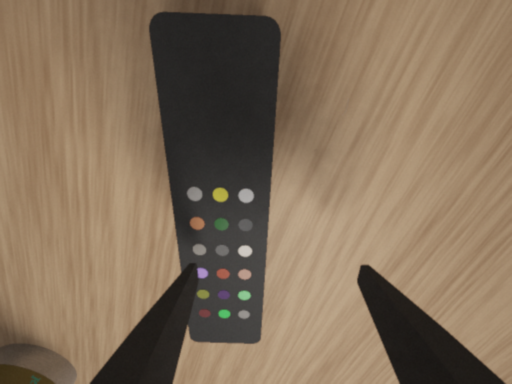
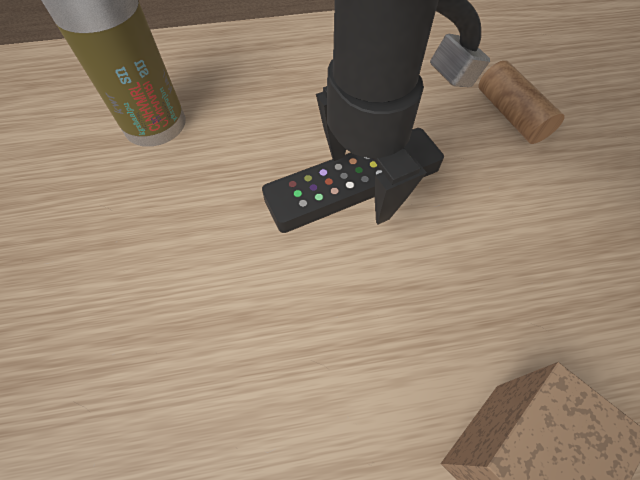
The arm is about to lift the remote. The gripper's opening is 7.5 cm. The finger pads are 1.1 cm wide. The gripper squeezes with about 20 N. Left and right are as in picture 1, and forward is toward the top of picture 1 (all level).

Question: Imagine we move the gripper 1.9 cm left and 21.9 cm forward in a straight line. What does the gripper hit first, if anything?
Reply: The rod
